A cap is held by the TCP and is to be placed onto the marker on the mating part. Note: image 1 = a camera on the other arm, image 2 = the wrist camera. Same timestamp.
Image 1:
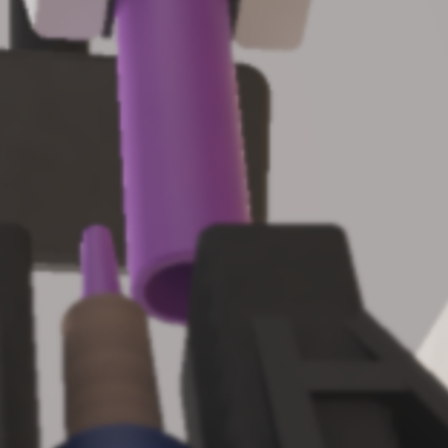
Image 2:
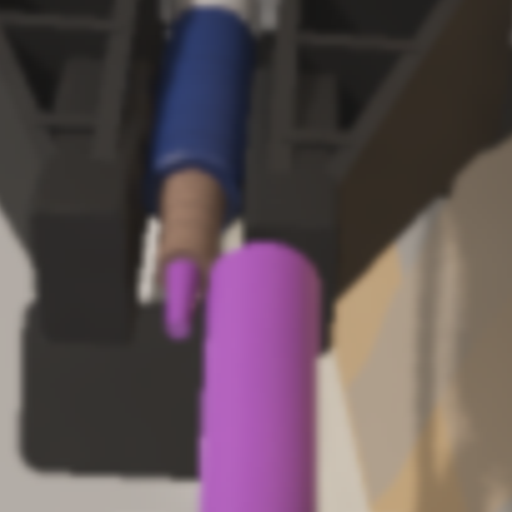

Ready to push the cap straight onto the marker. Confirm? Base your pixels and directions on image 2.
Not yet. Swing the cap's back end 9 deg closer to the camera, pivoting on its leading end. Shift the cap 7.6 mm left and 8.3 mm farther from the camera. Then guide it straight on.
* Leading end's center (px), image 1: (193, 291)
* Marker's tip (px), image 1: (96, 236)
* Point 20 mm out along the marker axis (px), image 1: (81, 70)
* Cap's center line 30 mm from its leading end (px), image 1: (171, 15)
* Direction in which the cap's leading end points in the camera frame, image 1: [-0.01, 0.77, -0.63]
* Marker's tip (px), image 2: (178, 329)
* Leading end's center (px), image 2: (264, 281)
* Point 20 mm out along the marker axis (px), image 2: (161, 468)
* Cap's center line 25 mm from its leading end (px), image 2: (259, 497)
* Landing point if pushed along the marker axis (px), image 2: (265, 266)
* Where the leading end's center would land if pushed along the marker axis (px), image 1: (196, 312)

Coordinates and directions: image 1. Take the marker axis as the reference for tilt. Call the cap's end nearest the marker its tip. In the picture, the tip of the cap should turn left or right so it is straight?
right

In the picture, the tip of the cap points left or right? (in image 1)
left
